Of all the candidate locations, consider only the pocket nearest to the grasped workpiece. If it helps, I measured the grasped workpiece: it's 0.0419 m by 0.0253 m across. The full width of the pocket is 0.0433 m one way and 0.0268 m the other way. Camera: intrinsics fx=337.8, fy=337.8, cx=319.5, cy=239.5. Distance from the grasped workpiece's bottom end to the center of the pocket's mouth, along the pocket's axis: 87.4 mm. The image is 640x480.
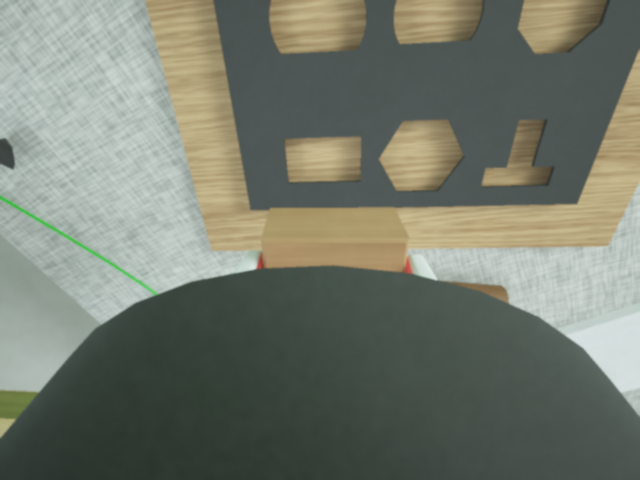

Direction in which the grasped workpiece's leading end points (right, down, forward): [-0.01, -0.49, 0.87]
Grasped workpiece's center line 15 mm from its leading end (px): (333, 262)
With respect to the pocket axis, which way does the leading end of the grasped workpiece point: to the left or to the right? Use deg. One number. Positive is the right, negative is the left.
-3
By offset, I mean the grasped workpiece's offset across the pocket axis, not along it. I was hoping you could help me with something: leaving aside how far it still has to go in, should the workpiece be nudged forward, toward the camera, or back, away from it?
back
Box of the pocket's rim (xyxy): [283, 136, 361, 183]
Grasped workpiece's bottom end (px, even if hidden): (331, 239)
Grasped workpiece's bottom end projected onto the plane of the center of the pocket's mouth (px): (334, 157)
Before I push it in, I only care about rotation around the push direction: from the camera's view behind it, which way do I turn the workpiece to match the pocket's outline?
Counterclockwise
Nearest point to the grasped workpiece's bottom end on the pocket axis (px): (313, 243)
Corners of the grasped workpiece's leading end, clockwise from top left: (273, 209), (390, 209), (384, 266), (277, 266)
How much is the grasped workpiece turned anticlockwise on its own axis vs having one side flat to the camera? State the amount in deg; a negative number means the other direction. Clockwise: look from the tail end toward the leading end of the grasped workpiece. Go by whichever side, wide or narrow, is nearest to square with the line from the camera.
-5
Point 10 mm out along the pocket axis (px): (322, 167)
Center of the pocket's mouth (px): (323, 160)
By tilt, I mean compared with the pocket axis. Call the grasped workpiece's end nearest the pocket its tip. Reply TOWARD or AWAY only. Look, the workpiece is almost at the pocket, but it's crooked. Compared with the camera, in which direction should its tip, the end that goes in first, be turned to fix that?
TOWARD
